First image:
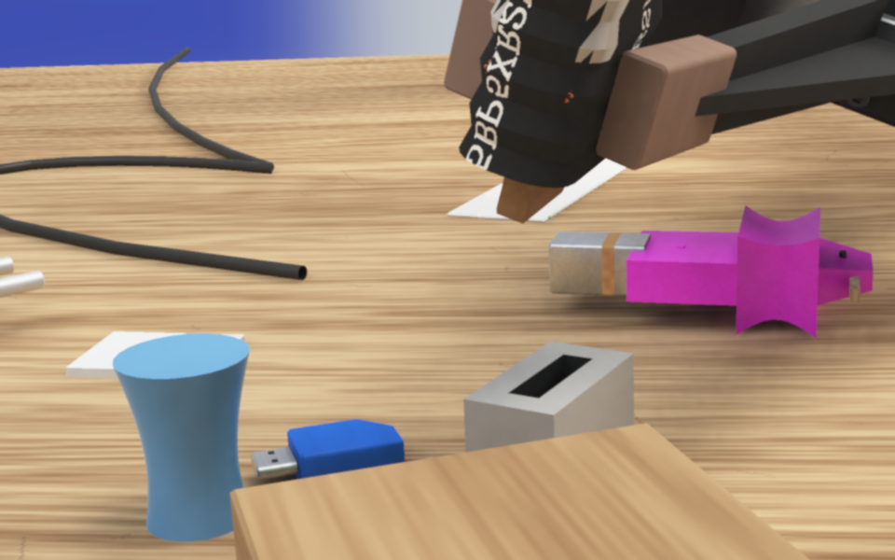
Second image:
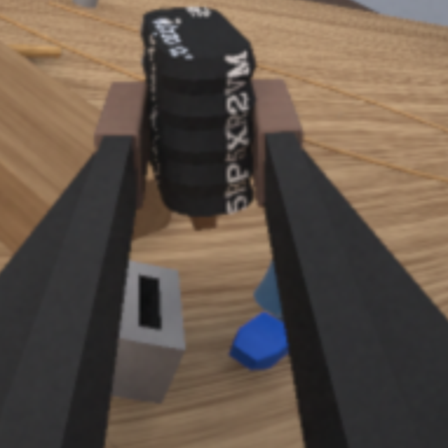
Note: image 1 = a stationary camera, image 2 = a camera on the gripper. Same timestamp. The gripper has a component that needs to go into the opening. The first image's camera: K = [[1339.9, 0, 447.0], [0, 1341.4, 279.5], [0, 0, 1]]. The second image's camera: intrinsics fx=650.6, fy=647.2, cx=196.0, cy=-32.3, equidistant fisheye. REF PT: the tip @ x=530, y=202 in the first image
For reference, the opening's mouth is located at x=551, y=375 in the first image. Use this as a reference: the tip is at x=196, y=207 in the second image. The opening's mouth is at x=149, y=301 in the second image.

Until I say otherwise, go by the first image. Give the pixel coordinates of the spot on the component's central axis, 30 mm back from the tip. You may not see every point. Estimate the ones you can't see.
x=579, y=20
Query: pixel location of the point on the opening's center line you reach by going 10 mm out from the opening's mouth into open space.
x=550, y=317
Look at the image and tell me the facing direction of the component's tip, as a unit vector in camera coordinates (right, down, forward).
[-0.22, 0.88, 0.42]
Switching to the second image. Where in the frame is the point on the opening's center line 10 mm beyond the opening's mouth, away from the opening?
x=160, y=270
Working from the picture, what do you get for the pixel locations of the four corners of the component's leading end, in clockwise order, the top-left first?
x=178, y=189, x=197, y=187, x=215, y=228, x=194, y=231
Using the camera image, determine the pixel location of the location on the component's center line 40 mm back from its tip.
x=192, y=34
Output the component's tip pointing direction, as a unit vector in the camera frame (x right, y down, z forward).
[0.02, 0.98, 0.18]
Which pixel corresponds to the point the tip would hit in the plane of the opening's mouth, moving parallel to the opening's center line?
x=161, y=303
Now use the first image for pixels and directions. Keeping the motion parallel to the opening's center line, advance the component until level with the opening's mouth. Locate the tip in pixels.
x=534, y=373
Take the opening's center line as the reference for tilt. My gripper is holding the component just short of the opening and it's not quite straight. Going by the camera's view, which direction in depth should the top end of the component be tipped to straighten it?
Away from the camera
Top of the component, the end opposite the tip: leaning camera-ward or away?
Camera-ward
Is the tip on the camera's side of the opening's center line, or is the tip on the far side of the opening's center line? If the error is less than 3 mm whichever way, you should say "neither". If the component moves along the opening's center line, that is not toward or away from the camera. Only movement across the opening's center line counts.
neither
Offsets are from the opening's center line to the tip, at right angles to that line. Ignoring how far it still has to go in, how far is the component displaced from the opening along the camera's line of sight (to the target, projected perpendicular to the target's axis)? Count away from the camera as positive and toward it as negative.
+1.2 mm
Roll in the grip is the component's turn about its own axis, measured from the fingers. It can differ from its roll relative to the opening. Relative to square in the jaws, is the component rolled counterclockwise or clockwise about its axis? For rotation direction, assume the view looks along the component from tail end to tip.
counterclockwise
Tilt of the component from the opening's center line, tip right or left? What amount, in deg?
left, 15 degrees
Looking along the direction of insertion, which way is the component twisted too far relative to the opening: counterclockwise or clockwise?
counterclockwise
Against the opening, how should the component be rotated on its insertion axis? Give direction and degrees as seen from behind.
Clockwise 8°
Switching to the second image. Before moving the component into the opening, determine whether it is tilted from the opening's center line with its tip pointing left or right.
right
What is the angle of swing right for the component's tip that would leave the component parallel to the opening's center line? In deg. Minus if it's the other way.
-17
